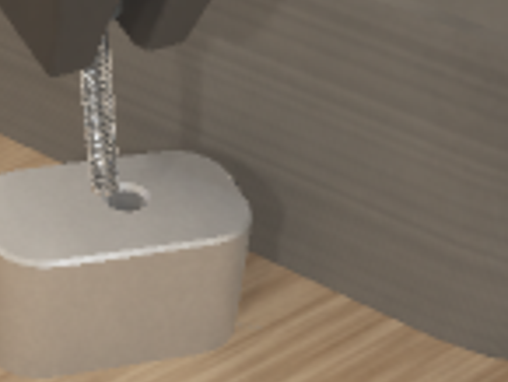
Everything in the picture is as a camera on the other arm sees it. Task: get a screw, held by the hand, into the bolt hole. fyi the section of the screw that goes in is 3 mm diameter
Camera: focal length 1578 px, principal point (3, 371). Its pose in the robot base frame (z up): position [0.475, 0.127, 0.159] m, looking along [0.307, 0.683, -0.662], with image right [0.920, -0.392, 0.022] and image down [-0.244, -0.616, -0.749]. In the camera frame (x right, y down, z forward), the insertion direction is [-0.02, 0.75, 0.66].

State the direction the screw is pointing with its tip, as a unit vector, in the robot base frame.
[0.10, -0.10, -0.99]
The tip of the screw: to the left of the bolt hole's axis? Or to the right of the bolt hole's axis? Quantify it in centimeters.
0.22 cm left
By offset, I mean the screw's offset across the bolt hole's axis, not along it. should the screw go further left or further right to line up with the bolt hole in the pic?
further right
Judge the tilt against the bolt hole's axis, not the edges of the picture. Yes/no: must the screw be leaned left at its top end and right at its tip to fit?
no
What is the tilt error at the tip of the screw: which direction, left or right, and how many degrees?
Right, 8°
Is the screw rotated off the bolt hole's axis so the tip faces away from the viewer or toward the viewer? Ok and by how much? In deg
2° toward
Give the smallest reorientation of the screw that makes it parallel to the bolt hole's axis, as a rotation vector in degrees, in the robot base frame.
[6, 6, 0]
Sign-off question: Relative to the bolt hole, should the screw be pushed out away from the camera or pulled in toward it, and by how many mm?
Out away from the camera, 10.0 mm
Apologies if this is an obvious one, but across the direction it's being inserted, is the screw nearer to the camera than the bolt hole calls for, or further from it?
nearer
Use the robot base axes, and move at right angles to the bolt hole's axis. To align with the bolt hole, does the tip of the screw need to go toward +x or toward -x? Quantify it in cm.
0.68 cm +x
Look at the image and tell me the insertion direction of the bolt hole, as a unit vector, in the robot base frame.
[0.00, 0.00, -1.00]
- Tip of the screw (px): (105, 187)
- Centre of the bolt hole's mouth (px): (125, 196)
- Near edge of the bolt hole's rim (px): (125, 208)
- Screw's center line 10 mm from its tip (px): (97, 99)
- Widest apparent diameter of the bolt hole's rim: 39 px
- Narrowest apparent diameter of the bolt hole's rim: 22 px
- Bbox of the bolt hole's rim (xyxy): [106, 185, 145, 208]
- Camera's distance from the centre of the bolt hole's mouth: 17.3 cm
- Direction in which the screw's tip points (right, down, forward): [0.11, 0.78, 0.61]
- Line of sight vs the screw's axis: 58°
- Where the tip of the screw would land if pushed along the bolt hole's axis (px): (100, 250)
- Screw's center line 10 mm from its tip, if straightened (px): (111, 102)
